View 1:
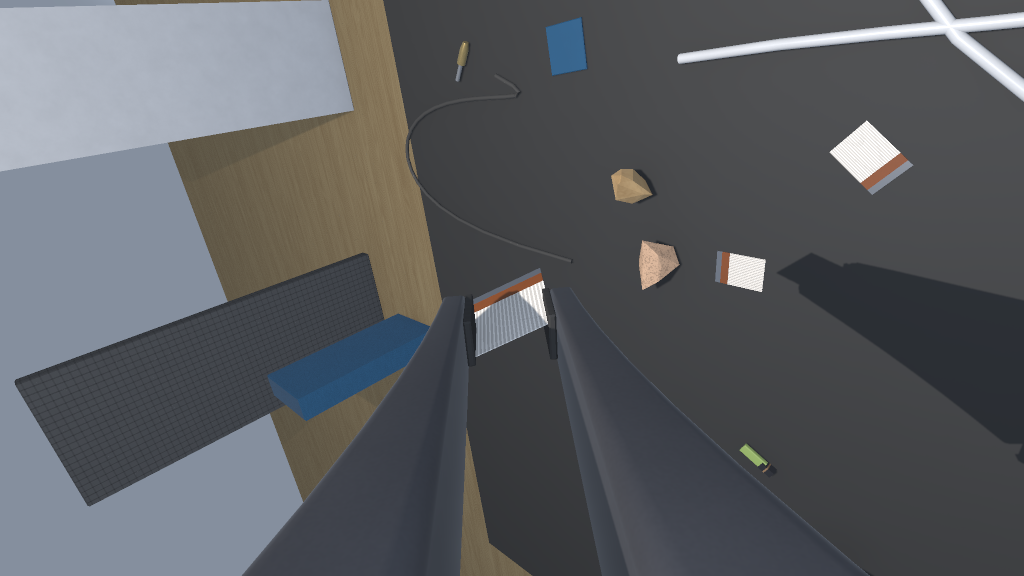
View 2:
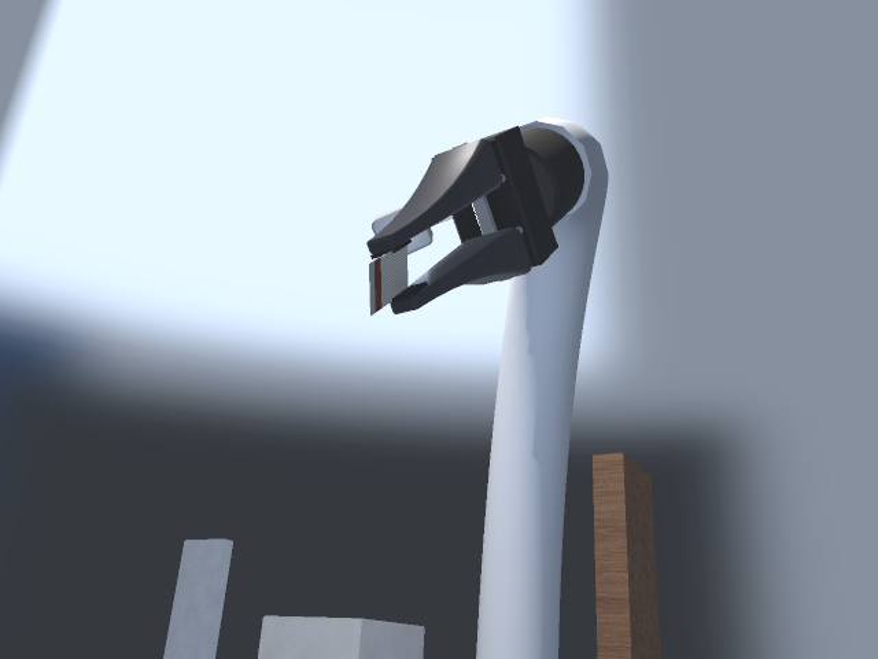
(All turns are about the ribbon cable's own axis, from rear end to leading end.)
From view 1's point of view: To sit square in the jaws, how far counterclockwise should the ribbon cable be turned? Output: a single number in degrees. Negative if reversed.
-23

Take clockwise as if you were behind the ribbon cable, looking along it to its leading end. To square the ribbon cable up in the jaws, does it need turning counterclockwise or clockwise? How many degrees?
23 deg clockwise

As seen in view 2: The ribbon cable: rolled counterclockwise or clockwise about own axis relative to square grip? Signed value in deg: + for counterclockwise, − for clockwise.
-23

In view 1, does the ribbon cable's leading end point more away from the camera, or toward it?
away
